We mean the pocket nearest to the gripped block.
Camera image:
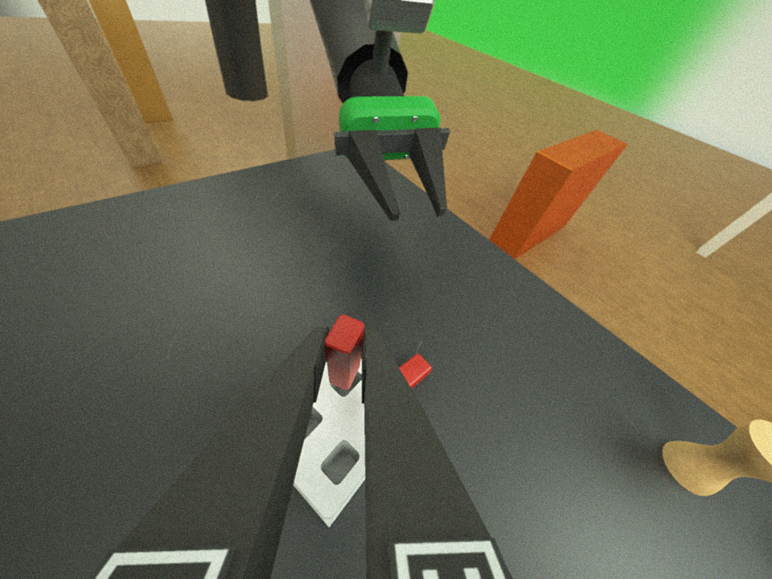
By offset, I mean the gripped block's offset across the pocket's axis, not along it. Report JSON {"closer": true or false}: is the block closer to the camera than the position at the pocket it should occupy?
{"closer": true}

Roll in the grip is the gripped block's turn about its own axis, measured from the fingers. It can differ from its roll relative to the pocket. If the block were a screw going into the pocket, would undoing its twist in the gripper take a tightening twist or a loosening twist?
It would take a loosening twist of 23 degrees.

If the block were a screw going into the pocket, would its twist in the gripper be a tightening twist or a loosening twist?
It would be a tightening twist of 23 degrees.

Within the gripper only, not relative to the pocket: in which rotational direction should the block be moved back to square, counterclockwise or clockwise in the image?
Counterclockwise

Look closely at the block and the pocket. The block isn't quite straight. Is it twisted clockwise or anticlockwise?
anticlockwise

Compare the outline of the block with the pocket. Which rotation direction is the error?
Counterclockwise

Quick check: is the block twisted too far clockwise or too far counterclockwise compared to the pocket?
counterclockwise

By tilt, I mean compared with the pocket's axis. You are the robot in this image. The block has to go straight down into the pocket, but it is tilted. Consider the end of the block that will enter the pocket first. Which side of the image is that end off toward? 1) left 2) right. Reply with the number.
2

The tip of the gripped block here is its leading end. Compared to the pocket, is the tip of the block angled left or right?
Right.

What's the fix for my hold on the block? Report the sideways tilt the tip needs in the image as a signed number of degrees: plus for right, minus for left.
-2°

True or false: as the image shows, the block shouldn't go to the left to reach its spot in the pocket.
True

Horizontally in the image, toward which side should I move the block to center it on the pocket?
The right.

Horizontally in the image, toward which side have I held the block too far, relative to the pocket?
The left.
